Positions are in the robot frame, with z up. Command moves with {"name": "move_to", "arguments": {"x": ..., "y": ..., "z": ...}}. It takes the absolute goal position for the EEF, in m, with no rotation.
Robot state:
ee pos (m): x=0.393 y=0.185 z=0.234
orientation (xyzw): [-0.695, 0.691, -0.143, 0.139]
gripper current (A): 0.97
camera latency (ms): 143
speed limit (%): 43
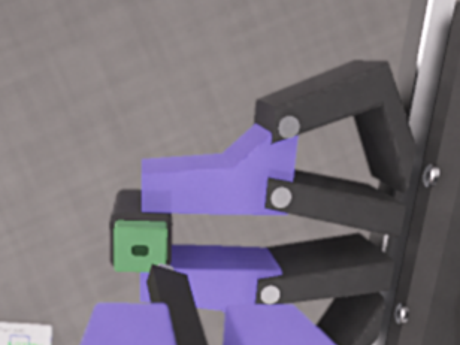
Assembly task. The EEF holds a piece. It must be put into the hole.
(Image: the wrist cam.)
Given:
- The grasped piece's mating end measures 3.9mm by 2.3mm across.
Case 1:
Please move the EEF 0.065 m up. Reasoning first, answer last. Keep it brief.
Now at x=0.393 y=0.185 z=0.234
Move by x=0.000 y=0.000 z=0.065
x: 0.393 + 0.000 = 0.393
y: 0.185 + 0.000 = 0.185
z: 0.234 + 0.065 = 0.299
Final answer: {"name": "move_to", "arguments": {"x": 0.393, "y": 0.185, "z": 0.299}}
